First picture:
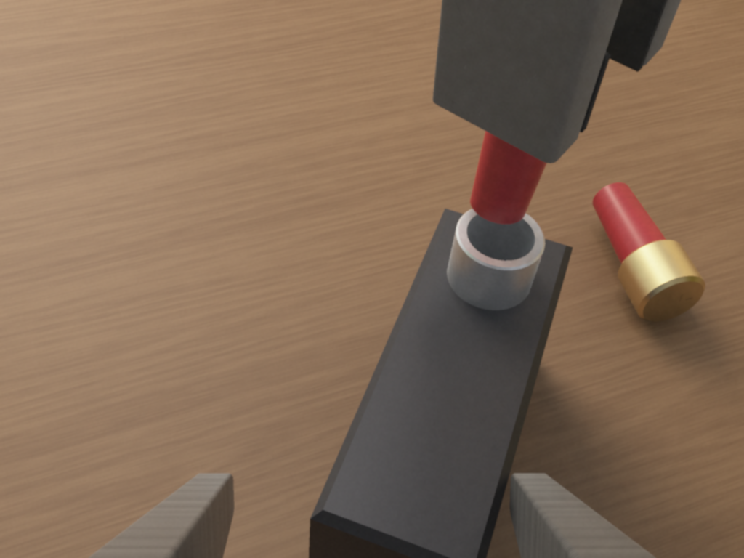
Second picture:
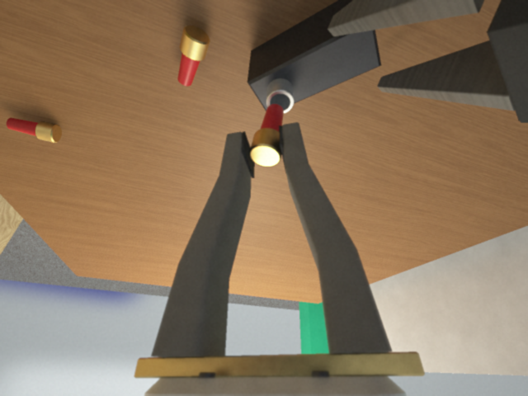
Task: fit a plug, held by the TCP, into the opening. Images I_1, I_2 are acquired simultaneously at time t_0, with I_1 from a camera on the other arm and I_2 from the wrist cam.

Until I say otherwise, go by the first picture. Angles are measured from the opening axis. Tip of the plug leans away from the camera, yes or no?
No
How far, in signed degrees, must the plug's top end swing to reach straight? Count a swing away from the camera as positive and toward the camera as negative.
-8°
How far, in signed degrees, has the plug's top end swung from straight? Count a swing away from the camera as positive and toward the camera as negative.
+8°
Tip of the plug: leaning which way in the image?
Left
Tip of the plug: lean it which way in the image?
Right
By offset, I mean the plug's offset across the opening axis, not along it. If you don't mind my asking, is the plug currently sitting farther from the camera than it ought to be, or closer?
farther
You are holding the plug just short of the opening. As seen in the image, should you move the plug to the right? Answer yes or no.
Yes
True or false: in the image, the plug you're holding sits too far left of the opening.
True
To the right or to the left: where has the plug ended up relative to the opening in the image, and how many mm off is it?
To the left, 2.1 mm
